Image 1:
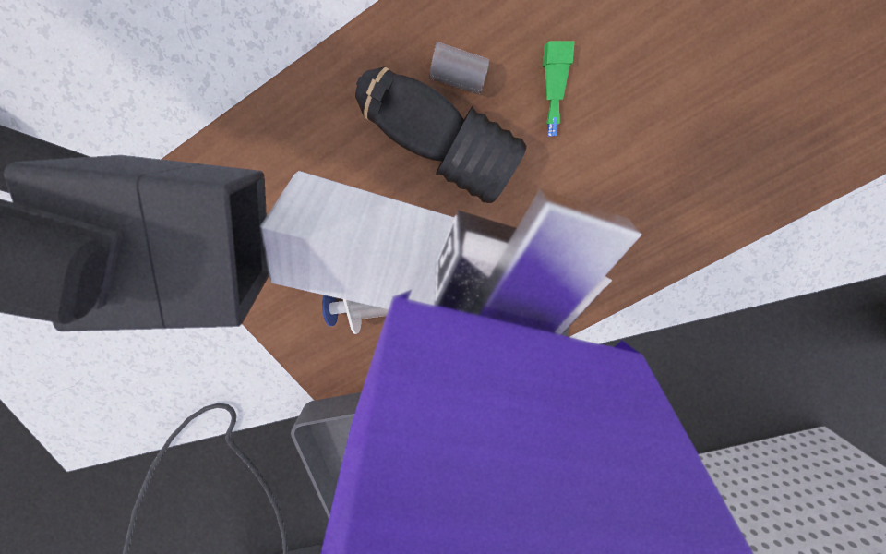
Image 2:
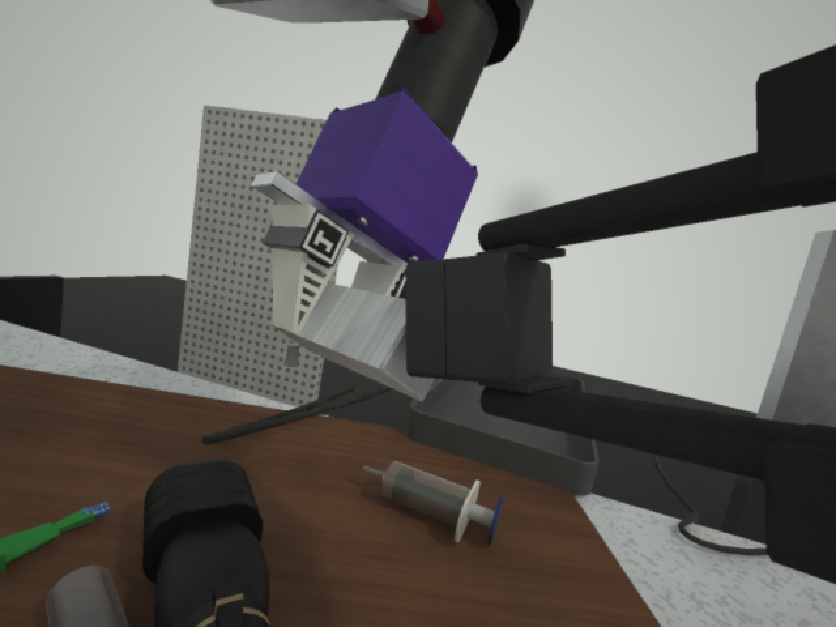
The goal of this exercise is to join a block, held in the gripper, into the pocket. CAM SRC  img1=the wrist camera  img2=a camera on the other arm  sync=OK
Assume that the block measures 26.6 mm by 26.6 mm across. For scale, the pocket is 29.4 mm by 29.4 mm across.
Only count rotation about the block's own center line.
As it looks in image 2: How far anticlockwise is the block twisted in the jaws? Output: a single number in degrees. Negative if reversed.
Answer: -11
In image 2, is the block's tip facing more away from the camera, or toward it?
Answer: Toward
